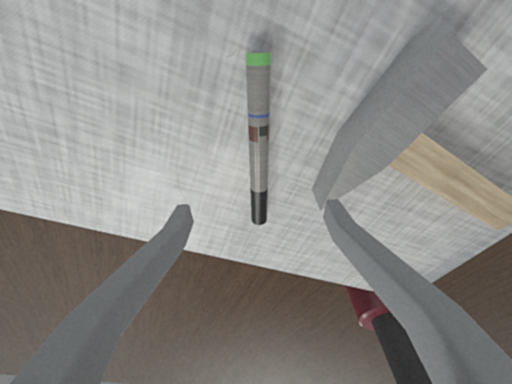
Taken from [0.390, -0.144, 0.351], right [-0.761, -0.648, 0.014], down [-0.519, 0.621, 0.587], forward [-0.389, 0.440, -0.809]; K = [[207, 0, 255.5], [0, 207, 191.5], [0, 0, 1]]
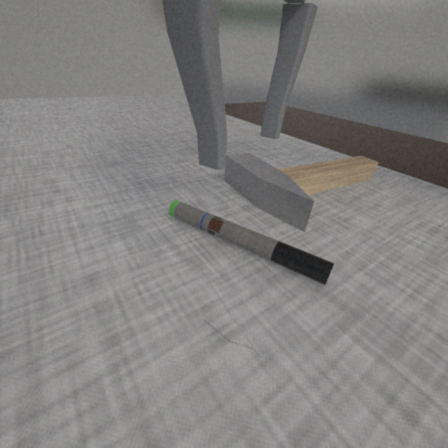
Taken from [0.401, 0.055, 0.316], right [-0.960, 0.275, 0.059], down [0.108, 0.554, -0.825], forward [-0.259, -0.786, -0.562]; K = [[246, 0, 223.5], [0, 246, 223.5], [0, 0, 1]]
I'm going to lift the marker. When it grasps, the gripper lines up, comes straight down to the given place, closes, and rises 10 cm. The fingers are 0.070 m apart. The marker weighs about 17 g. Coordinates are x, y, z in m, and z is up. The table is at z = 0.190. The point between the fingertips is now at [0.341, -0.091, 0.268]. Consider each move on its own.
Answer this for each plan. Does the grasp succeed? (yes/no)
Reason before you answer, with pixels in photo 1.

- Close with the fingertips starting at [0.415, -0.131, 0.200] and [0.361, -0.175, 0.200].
Open fingertips: [203, 29] and [324, 32]
Their height above the table: 0.010 m
Way in: clear.
Between the pads: nothing. They close 0.004 m to the side of it.
Answer: no

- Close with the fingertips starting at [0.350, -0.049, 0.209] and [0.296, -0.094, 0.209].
Open fingertips: [216, 188] and [300, 188]
Their height above the table: 0.019 m
Way in: clear.
Between the pads: nothing. They close 0.003 m short of it.
Answer: no

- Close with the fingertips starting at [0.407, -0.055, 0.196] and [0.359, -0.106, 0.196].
Open fingertips: [160, 133] and [251, 124]
Their height above the table: 0.006 m
Way in: a finger hits the marker at [258, 118].
Answer: no
